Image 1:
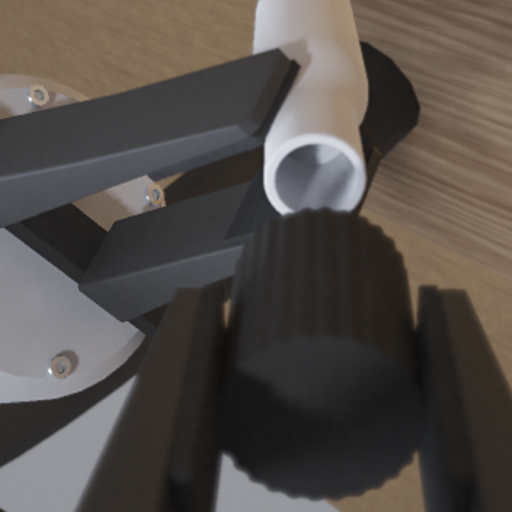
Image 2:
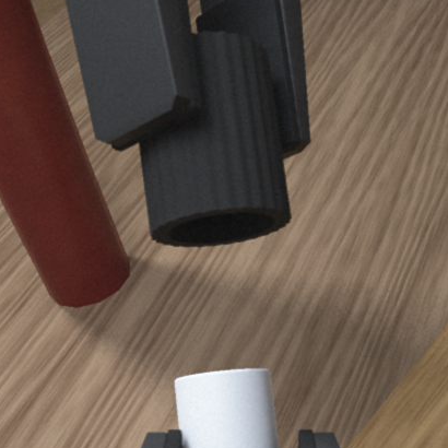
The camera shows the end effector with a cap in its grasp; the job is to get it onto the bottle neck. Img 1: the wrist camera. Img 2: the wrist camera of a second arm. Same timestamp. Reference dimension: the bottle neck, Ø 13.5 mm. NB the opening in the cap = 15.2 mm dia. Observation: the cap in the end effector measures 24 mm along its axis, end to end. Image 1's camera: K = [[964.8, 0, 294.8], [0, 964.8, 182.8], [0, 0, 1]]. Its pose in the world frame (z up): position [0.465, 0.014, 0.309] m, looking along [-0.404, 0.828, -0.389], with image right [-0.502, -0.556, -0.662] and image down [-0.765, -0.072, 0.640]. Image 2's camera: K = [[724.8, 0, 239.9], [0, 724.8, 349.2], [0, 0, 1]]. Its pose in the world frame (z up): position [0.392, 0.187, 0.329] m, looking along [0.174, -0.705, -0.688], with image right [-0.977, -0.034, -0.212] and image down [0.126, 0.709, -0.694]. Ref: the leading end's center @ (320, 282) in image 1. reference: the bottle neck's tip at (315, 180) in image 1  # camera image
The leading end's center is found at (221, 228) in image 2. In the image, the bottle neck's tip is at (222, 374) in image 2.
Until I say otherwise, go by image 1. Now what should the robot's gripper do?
Tilt the cap's tail end 2° right, pivoting on its leading end. Shift the cap 2.7 mm closer to the camera. Then guide it straight on.
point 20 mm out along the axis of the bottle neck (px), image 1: (321, 261)
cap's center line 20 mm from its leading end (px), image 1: (320, 397)
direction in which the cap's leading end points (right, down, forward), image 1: [0.02, -0.46, 0.89]
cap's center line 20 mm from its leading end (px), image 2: (202, 92)
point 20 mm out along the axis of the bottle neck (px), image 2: (207, 236)
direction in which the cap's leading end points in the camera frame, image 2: [0.13, 0.99, -0.08]
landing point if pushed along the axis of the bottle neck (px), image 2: (236, 372)
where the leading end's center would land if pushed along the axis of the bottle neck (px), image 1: (315, 198)
